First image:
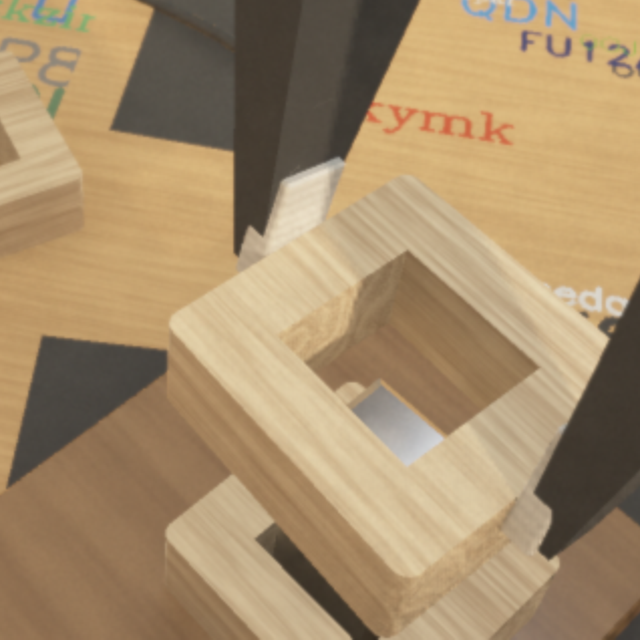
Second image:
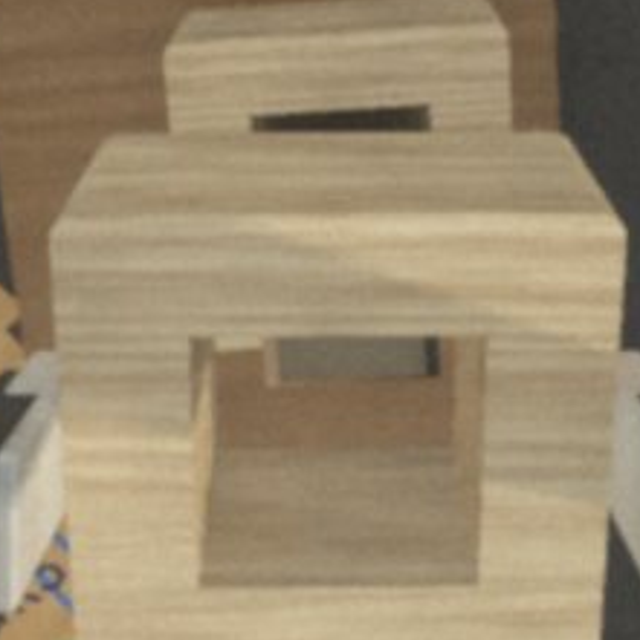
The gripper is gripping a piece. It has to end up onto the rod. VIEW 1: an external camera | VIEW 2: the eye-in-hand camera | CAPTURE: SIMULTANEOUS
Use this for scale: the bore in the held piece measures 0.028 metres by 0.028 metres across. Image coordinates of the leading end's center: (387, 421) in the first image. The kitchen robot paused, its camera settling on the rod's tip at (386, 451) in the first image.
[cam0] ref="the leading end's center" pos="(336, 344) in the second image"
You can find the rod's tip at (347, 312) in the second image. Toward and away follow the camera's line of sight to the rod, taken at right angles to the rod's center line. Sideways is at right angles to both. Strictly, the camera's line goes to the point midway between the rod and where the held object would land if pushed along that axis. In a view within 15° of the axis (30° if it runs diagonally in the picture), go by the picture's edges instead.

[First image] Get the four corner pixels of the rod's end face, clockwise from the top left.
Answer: (306, 446), (381, 384), (465, 456), (390, 523)
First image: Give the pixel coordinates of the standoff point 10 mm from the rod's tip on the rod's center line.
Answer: (394, 419)
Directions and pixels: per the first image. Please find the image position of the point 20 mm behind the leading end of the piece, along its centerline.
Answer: (406, 352)
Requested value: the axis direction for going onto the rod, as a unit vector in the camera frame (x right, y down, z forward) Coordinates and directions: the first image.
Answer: [0.01, 0.68, 0.73]
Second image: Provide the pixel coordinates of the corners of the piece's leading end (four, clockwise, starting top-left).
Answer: (97, 132), (573, 130), (551, 535), (119, 540)
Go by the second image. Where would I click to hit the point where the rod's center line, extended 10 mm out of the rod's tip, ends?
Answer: (348, 360)
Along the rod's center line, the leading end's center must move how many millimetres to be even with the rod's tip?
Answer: 7 mm
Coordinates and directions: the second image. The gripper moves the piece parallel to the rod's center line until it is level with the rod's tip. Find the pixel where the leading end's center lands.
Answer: (336, 310)
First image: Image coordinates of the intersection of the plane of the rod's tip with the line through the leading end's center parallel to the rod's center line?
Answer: (381, 444)
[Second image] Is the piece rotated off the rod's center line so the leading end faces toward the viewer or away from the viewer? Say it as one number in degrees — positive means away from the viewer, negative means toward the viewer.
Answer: 0
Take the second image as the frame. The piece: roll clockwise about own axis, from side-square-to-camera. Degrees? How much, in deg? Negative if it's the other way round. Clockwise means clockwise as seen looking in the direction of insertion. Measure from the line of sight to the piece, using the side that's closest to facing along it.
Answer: +1
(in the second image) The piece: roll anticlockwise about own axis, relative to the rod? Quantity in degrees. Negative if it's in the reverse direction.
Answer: -4
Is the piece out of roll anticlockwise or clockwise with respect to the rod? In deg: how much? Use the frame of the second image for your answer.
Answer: clockwise, 4 degrees
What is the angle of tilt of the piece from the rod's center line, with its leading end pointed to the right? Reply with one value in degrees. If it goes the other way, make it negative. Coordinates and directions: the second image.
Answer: -1
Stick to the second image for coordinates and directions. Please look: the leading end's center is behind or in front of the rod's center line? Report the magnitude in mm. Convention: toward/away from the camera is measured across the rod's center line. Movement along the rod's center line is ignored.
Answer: 0 mm
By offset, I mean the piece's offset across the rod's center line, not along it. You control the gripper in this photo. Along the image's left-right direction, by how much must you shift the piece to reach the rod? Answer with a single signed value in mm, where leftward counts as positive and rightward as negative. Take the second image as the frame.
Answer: -1 mm
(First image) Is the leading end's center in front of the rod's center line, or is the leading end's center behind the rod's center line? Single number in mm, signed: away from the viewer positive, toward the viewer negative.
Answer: +1
